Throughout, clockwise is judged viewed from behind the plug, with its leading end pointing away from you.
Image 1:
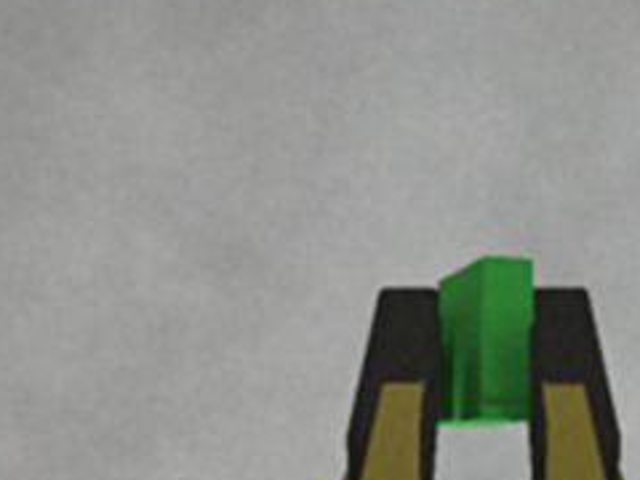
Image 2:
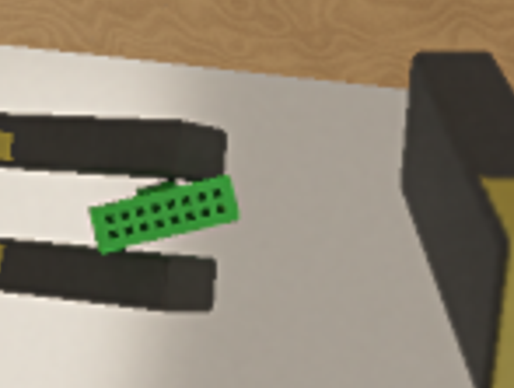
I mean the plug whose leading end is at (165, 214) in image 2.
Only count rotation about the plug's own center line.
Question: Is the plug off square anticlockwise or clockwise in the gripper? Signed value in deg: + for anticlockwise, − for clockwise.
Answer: -18
